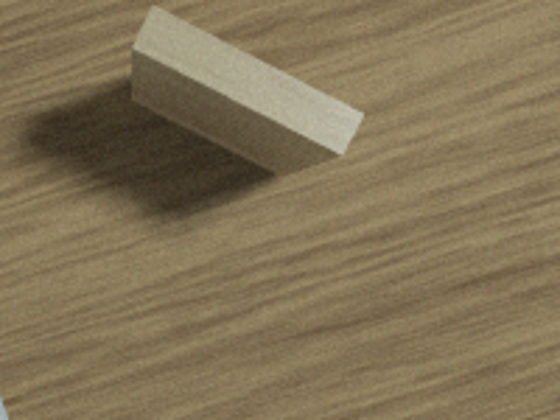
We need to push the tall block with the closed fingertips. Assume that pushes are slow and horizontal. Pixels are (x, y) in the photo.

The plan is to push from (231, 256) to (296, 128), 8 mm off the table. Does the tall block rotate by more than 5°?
Yes.

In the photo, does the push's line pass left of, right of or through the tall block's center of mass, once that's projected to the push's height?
Right of it

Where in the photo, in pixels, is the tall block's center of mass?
(229, 106)

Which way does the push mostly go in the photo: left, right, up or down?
up
